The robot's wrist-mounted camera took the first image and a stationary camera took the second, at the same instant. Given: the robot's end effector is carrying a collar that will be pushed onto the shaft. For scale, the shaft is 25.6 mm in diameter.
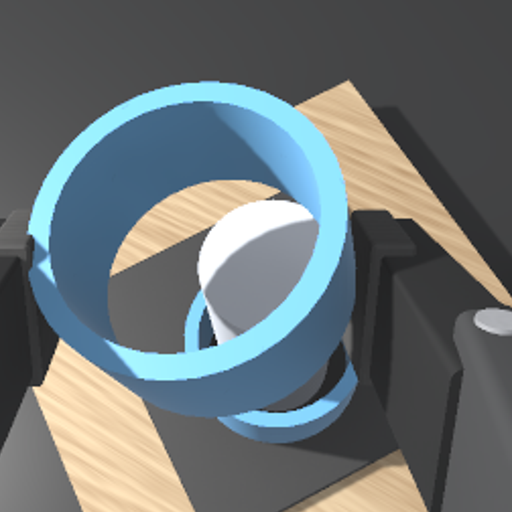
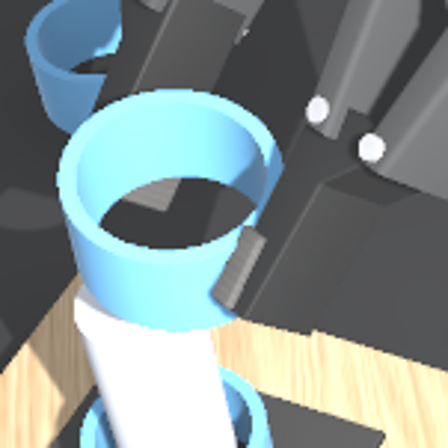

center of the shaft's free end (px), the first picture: x=271, y=264
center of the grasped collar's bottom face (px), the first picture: x=217, y=281
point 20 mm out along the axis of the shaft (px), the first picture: x=268, y=212
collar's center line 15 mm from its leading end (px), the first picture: x=191, y=239
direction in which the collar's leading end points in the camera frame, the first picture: [0.24, 0.39, 0.89]
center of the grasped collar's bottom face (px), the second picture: x=183, y=246
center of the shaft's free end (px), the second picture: x=137, y=301
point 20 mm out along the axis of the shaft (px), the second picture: x=116, y=230
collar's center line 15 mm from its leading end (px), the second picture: x=175, y=196
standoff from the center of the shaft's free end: 16 mm
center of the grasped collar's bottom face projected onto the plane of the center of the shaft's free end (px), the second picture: x=196, y=302
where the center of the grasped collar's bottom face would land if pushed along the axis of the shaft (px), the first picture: x=225, y=315
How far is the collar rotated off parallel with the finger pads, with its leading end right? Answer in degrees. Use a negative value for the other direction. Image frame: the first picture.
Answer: 14
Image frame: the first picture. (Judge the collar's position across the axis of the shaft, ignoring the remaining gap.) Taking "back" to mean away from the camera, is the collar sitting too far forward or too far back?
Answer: too far forward
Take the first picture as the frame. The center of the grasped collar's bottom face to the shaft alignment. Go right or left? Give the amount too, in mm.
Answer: 9 mm right
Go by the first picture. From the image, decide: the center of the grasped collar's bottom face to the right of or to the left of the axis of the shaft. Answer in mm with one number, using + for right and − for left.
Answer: -9
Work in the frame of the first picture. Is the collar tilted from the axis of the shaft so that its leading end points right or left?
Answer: right
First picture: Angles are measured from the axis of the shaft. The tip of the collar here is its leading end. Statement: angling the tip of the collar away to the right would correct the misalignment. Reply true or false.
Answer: false
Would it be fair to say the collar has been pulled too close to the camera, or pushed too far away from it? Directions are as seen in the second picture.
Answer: pulled
